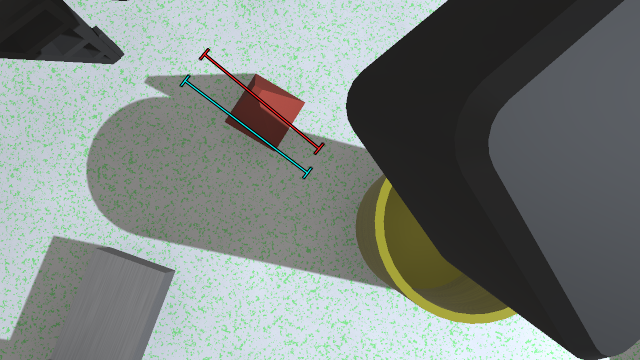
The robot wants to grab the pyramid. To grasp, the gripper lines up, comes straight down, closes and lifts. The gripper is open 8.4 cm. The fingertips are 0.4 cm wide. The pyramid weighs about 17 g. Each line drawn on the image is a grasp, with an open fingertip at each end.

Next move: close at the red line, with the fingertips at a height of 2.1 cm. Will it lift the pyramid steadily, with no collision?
Yes
